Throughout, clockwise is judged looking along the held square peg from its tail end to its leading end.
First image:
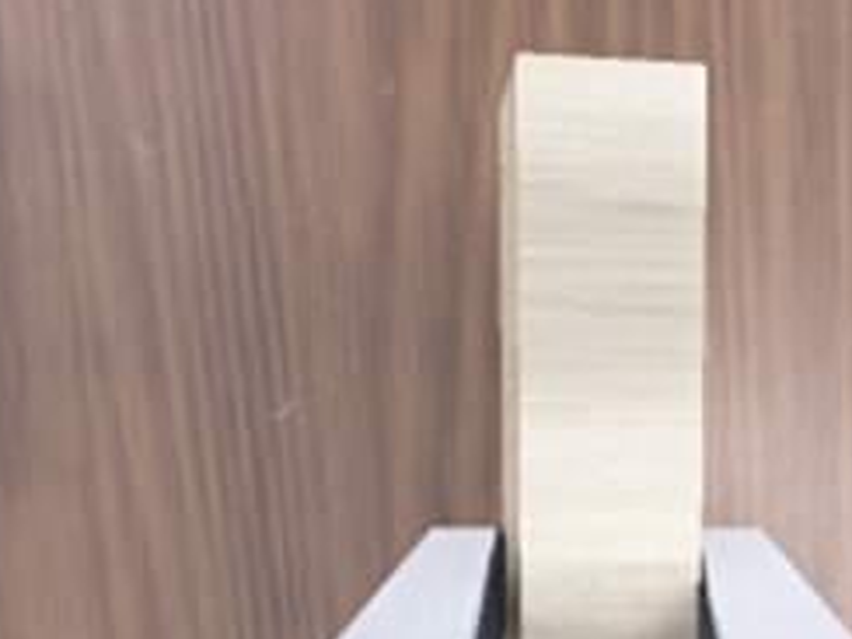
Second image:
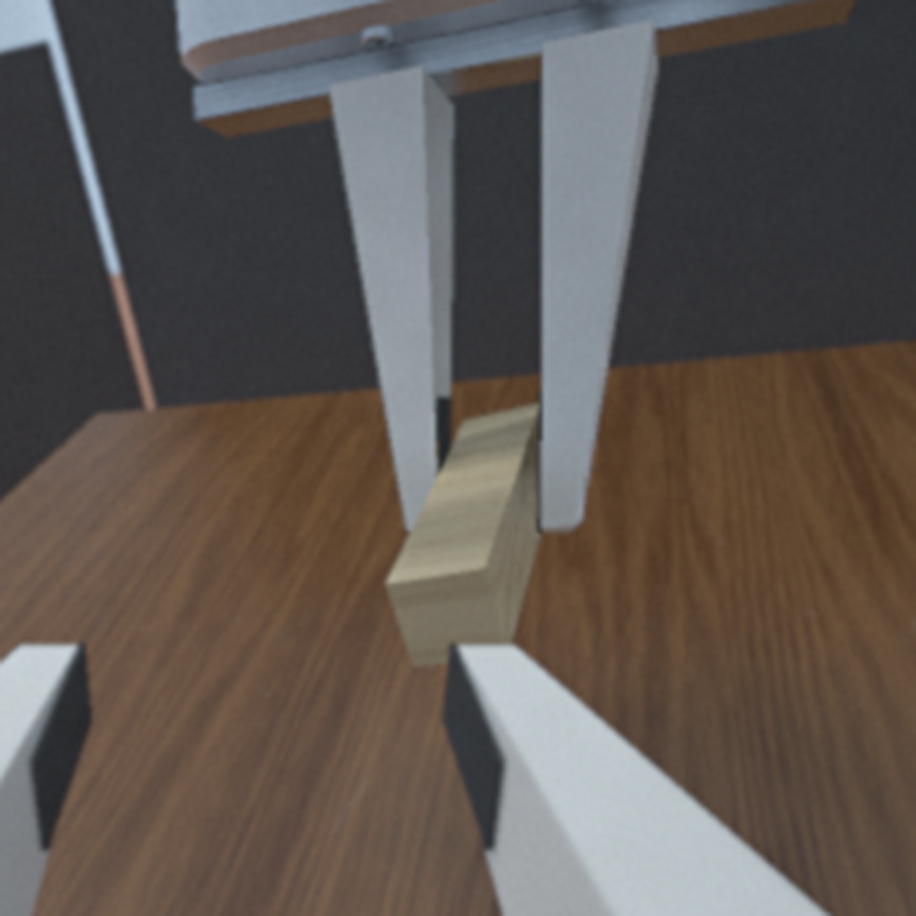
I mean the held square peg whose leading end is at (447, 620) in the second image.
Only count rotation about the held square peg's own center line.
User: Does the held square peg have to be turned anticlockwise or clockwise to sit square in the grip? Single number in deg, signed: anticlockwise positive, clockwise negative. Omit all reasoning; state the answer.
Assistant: 10
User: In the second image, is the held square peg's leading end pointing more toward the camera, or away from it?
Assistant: toward
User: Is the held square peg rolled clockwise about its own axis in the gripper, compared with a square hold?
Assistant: yes
